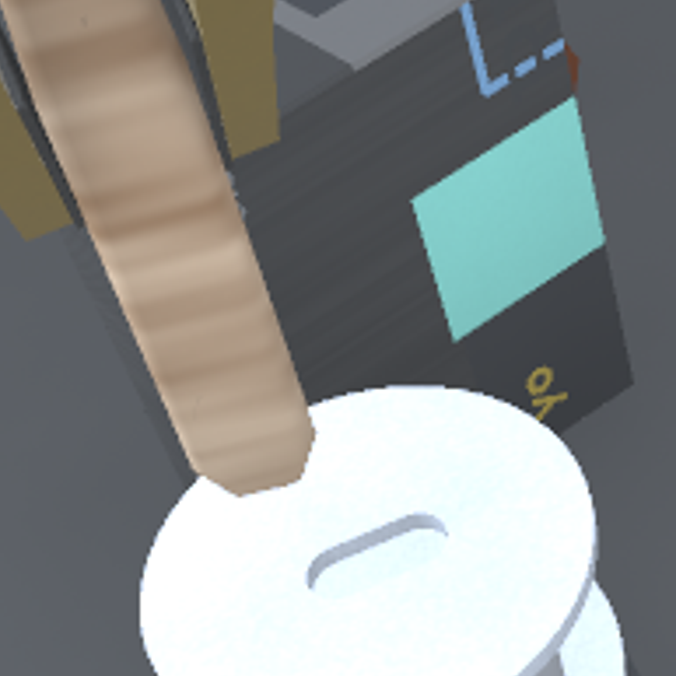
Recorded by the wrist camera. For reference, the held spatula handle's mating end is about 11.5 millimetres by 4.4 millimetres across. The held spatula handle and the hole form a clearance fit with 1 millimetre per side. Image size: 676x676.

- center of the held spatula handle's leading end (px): [266, 480]
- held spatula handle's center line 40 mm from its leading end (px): [105, 69]
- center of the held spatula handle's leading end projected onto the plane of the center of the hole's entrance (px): [284, 523]
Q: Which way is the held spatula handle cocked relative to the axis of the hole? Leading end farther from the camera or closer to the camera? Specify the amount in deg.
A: closer, 1°
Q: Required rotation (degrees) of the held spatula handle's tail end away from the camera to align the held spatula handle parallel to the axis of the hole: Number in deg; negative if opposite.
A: -1
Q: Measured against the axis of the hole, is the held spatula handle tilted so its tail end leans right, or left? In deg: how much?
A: right, 2°
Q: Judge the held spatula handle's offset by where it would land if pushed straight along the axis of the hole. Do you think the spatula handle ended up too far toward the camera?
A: No
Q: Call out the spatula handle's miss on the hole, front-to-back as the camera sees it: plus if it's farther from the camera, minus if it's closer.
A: +8.4 mm
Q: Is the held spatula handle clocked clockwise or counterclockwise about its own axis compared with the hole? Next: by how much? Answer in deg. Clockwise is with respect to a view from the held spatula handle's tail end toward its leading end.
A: clockwise, 12°
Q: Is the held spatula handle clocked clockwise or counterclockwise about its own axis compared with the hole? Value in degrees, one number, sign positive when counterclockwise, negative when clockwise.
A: -12
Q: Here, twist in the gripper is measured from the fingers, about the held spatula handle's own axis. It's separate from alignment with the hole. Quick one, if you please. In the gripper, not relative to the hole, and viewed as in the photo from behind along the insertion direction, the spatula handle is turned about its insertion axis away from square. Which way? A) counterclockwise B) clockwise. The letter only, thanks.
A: B
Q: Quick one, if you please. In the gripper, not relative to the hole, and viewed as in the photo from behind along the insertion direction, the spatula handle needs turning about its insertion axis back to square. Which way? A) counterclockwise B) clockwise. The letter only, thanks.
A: A
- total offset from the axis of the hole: 10.6 mm
